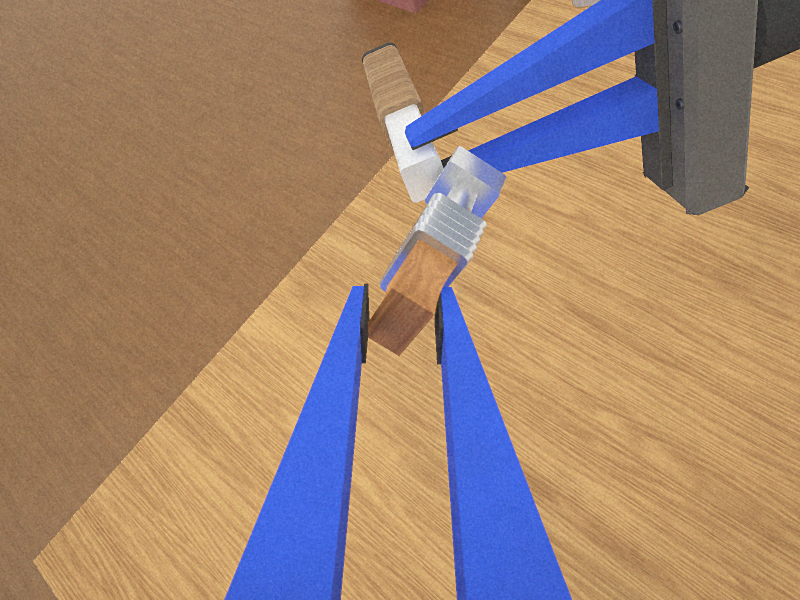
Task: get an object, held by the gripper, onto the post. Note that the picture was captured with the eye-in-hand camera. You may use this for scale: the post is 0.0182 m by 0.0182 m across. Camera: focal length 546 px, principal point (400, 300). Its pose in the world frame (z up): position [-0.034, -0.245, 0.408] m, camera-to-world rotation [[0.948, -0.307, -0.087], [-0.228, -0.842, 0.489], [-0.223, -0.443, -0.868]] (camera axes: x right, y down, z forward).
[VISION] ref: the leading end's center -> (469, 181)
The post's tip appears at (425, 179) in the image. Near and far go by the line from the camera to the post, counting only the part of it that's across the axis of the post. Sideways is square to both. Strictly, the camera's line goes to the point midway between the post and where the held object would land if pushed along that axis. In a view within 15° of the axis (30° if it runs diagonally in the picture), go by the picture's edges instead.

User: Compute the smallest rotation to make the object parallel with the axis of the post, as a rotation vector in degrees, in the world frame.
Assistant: [4, 10, 27]

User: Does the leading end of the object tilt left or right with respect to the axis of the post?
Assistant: Right

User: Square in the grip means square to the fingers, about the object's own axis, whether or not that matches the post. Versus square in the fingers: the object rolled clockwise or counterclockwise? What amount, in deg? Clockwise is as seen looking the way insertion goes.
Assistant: Clockwise, 25°

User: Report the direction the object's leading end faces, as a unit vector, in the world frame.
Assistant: [0.48, 0.80, -0.36]

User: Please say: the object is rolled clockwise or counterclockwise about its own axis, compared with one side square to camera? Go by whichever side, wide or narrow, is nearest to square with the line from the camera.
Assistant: Clockwise

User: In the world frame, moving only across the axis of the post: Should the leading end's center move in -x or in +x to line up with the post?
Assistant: -x
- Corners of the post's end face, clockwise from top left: (399, 170), (438, 154), (450, 188), (413, 204)
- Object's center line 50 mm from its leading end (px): (433, 251)
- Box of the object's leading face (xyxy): [433, 144, 508, 214]
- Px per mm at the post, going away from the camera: 2.0
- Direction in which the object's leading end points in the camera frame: [0.35, -0.66, 0.66]
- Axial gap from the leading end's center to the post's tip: 9.8 mm
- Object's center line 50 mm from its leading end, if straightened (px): (502, 247)
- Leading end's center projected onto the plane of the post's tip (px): (464, 170)
